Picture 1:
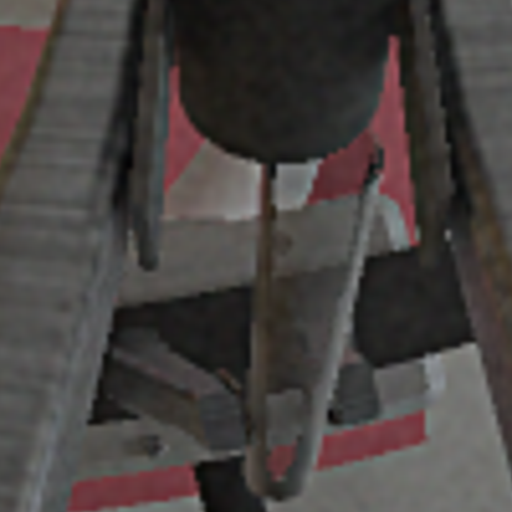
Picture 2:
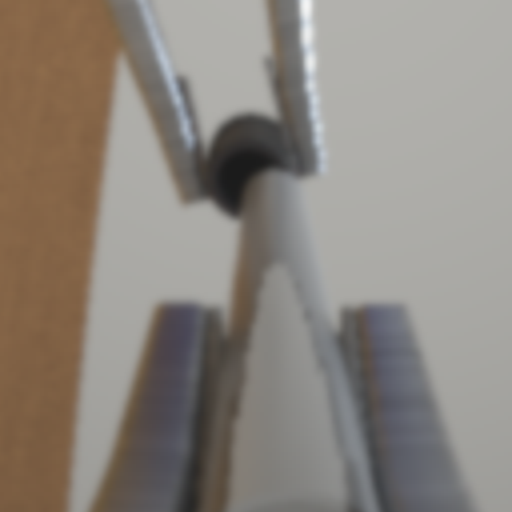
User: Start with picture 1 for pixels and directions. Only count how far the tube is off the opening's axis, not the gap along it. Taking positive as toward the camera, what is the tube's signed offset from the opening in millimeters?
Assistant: -2.3 mm

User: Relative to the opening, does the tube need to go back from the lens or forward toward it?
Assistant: Forward toward the lens, 2.3 mm.

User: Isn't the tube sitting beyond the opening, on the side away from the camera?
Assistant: Yes

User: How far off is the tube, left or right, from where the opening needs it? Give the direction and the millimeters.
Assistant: 4.0 mm right

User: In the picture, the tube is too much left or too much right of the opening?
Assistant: Too much right
